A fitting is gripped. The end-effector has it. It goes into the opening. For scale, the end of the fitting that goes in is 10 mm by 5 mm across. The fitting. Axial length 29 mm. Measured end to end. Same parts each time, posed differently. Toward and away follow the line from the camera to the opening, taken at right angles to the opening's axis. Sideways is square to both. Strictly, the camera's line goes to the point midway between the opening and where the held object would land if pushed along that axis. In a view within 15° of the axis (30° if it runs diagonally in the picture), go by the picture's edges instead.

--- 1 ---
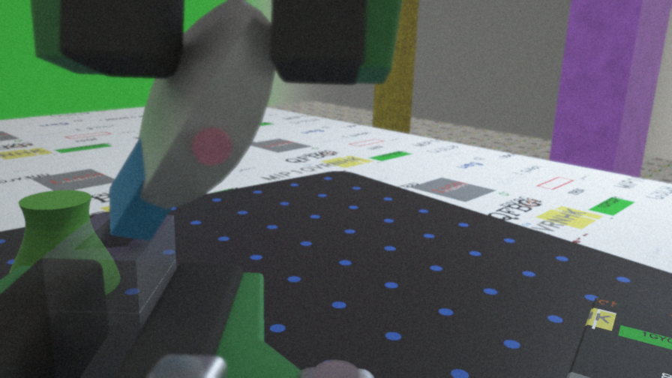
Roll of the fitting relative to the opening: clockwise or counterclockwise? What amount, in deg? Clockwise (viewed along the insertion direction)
Counterclockwise, 24 deg
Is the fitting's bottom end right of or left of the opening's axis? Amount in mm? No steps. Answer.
Right, 1.7 mm
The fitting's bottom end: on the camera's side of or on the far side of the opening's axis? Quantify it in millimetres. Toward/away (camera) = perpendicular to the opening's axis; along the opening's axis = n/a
Camera's side, 1.4 mm
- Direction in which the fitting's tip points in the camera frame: [-0.57, 0.78, 0.27]

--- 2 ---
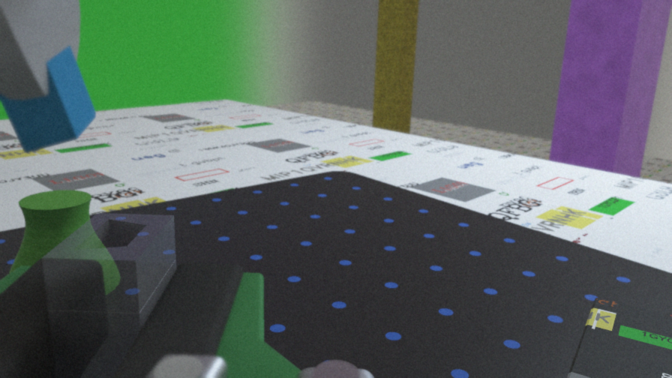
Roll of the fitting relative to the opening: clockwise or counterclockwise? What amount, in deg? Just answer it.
Counterclockwise, 3 deg
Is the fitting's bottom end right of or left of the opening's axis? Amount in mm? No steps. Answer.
Left, 4.3 mm
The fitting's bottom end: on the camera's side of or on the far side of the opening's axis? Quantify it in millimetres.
Camera's side, 2.3 mm
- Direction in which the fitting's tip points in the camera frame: [0.16, 0.87, 0.47]

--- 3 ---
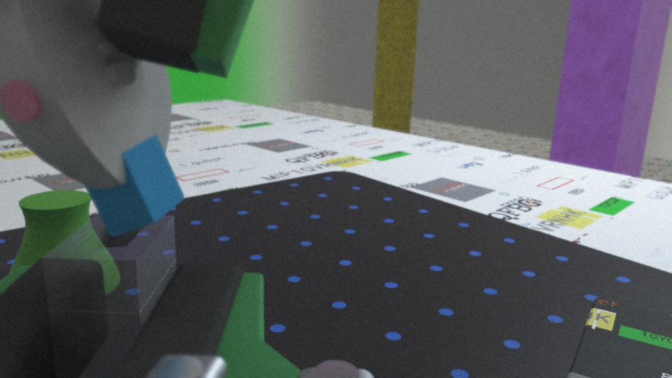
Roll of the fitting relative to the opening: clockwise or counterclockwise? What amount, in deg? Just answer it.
Clockwise, 16 deg
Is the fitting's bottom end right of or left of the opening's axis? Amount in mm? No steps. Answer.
Right, 4.5 mm
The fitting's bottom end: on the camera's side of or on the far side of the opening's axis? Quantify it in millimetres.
Camera's side, 4.8 mm
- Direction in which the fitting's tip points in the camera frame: [0.33, 0.90, 0.29]
